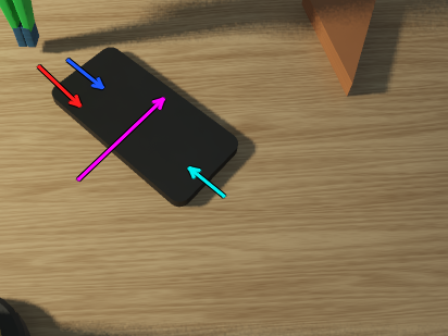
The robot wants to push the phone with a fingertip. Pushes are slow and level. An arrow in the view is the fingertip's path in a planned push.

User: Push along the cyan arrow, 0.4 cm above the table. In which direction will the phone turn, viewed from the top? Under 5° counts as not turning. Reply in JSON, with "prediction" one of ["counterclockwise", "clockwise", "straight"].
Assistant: {"prediction": "straight"}
